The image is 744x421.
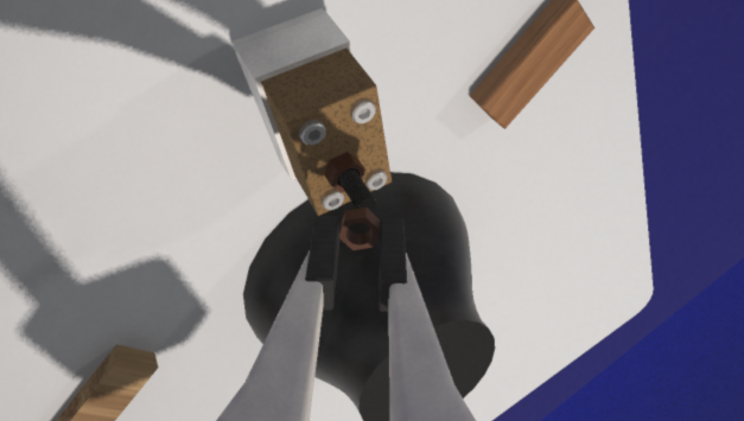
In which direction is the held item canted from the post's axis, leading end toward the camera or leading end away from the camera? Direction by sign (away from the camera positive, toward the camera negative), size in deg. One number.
25
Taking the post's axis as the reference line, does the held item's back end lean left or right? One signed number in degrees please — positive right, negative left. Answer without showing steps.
-18
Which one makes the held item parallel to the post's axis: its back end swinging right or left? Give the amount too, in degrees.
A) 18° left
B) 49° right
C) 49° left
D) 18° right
D
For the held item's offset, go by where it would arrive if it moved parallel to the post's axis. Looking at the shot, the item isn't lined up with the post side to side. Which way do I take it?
Right
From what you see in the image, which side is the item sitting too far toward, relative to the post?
The left
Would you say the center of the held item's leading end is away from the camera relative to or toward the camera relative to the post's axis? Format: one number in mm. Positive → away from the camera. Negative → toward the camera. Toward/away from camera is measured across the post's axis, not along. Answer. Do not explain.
-1.7
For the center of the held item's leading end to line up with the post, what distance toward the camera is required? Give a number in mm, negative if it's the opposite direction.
-1.7
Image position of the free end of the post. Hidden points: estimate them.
[367, 206]
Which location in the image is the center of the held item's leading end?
[359, 223]
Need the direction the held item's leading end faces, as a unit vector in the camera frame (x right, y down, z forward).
[-0.06, -0.59, 0.81]
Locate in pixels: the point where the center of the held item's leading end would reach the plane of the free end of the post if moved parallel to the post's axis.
[352, 211]
